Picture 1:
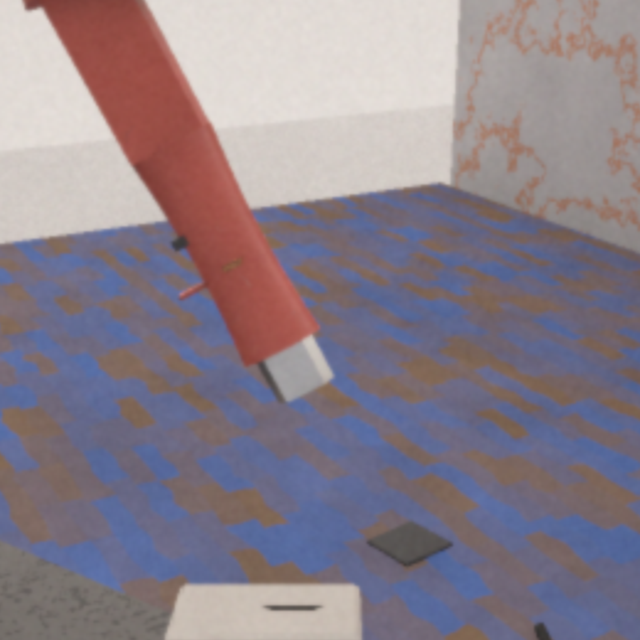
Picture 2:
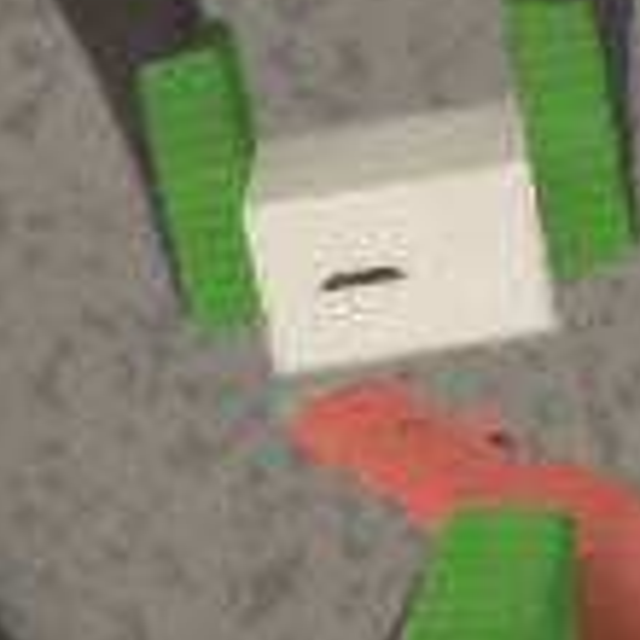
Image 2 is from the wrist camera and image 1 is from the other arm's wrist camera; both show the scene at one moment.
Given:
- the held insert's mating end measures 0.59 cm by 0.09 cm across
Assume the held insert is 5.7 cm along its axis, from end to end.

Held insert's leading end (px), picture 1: [306, 391]
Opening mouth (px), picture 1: [292, 608]
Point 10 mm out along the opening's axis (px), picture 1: [291, 518]
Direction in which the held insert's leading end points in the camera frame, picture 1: [0.46, 0.82, 0.35]
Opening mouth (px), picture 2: [361, 277]
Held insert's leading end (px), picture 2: [314, 390]
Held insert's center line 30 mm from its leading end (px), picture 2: [558, 543]
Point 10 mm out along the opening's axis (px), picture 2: [356, 332]
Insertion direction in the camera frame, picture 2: [-0.14, -0.33, 0.93]
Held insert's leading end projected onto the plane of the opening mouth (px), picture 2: [332, 255]
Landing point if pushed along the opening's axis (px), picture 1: [308, 616]

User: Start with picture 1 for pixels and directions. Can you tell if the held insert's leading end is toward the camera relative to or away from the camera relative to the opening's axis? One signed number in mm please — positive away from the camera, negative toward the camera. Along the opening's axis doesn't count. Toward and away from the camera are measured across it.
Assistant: -2

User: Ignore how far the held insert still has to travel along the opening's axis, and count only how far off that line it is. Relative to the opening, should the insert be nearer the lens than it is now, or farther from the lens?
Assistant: Farther

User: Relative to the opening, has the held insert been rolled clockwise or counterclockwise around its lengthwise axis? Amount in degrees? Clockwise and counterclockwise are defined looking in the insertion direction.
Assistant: Clockwise, 2 degrees

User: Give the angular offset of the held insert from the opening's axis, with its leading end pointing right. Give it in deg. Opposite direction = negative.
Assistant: 27

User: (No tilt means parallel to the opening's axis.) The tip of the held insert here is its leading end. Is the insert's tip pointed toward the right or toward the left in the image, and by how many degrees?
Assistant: Toward the right, 27°

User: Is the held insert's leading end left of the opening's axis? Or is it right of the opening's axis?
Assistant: Right

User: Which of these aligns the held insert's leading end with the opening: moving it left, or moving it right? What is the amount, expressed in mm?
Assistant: Left, 2 mm
